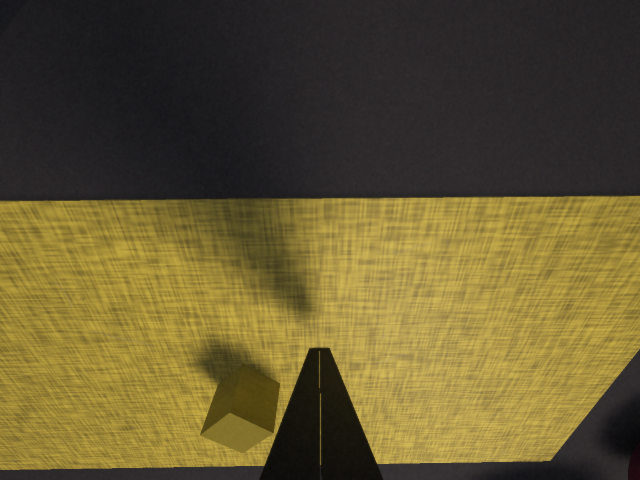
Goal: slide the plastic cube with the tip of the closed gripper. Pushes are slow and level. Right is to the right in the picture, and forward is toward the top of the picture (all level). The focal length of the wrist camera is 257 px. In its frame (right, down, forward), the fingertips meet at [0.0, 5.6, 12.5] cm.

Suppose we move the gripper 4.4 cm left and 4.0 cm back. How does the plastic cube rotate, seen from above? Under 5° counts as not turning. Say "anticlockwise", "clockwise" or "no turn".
anticlockwise

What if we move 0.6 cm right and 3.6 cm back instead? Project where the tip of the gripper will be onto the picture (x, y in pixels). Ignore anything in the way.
[330, 400]

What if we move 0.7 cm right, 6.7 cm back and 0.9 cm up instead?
[331, 449]

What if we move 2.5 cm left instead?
[268, 355]

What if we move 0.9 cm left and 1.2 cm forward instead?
[300, 336]

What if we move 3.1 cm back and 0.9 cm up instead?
[319, 412]

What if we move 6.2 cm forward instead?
[319, 241]
